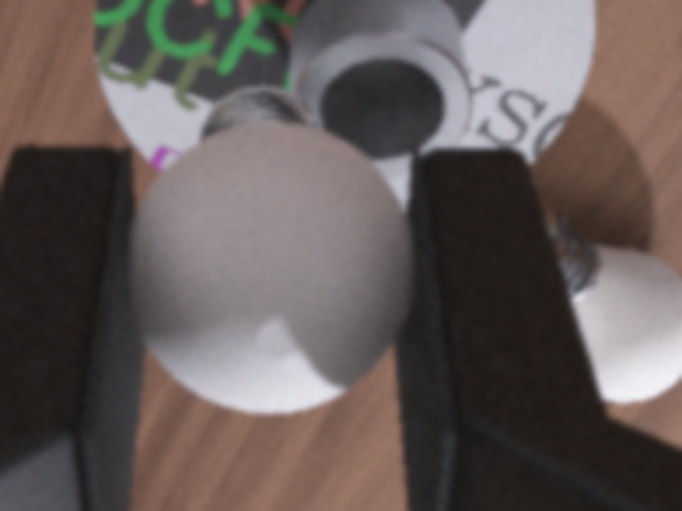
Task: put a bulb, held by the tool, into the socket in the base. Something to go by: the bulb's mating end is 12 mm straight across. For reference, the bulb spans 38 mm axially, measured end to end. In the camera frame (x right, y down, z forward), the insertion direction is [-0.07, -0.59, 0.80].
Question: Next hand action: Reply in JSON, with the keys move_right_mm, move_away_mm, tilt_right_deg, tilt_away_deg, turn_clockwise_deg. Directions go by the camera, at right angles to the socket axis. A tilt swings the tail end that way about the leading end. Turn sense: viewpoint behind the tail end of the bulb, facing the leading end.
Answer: {"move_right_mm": 12.2, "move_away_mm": -0.2, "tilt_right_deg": -4, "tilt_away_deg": 14, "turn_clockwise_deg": 0}
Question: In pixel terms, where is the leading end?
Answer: (260, 138)
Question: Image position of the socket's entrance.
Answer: (382, 110)
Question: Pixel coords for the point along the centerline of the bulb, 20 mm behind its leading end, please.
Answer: (268, 231)
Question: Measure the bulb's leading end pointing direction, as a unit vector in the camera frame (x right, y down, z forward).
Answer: [-0.13, -0.37, 0.92]
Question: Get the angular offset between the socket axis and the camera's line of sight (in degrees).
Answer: 37 deg
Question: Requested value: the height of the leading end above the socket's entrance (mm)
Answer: 4 mm
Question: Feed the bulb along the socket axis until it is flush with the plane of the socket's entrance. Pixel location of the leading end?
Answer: (260, 116)
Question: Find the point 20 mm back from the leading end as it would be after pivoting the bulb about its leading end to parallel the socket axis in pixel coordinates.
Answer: (257, 279)
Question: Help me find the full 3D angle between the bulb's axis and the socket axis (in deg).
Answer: 15 deg
